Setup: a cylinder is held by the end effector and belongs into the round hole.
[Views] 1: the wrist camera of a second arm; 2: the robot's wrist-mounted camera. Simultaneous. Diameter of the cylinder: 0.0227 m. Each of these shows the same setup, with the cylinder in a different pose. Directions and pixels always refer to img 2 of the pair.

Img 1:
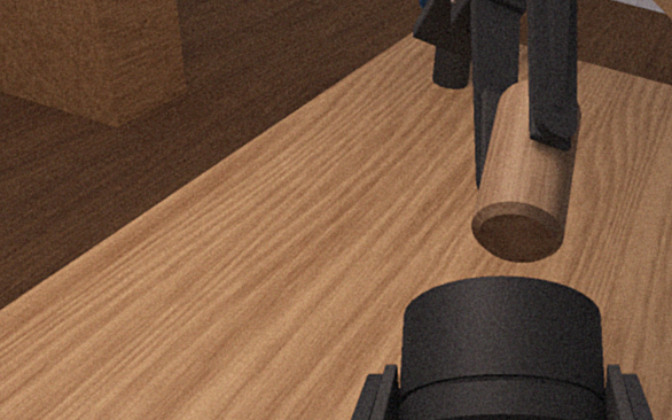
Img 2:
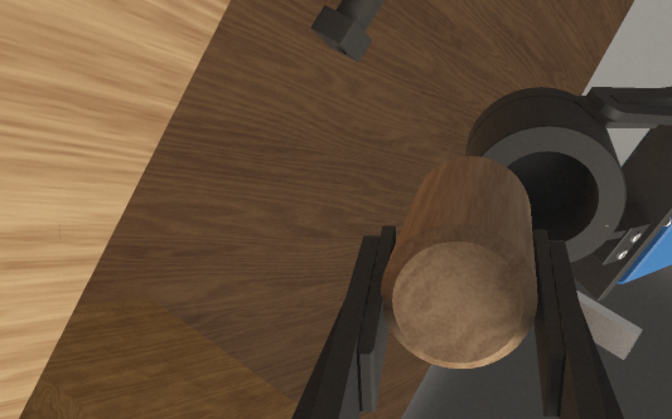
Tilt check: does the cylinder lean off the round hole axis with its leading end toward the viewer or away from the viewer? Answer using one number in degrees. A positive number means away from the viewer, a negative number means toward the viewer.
12.0

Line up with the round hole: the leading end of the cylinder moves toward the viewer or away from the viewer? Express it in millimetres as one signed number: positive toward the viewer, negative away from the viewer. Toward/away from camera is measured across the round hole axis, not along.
-15.7
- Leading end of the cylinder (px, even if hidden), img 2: (472, 210)

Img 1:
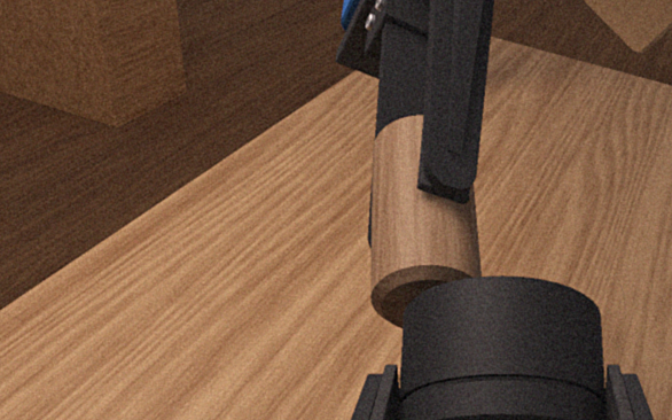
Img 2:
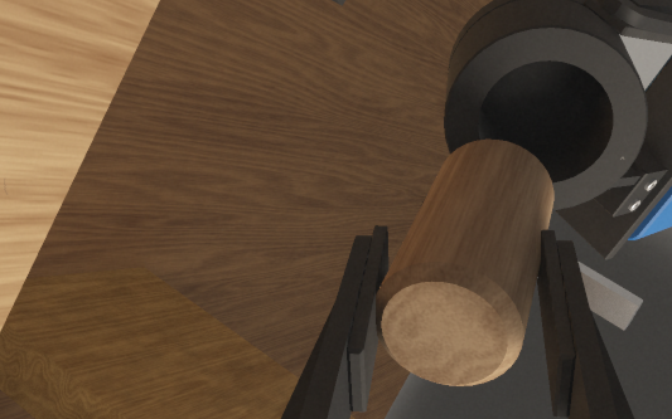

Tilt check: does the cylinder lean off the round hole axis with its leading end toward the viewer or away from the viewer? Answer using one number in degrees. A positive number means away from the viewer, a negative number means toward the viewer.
2.1

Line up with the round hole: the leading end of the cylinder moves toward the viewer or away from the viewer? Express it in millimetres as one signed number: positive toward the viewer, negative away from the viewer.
10.7
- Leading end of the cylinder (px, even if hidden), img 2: (496, 188)

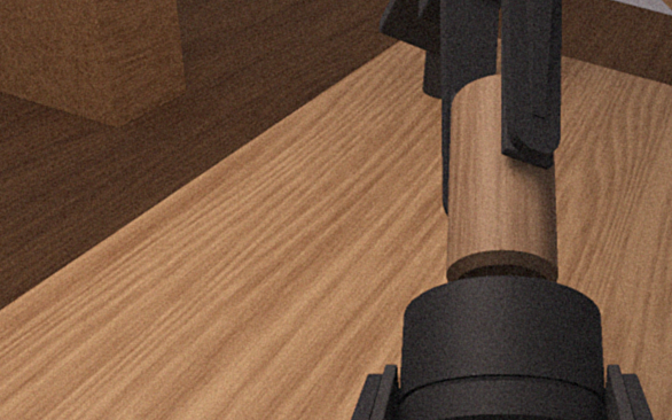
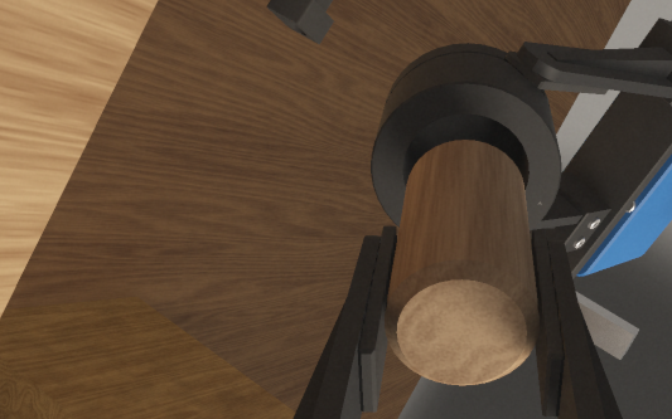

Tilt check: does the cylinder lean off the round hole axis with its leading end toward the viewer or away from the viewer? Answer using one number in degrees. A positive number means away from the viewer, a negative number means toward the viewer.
0.0

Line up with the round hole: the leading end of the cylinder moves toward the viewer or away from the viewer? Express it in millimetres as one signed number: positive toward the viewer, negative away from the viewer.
0.0
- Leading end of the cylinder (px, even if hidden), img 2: (465, 189)
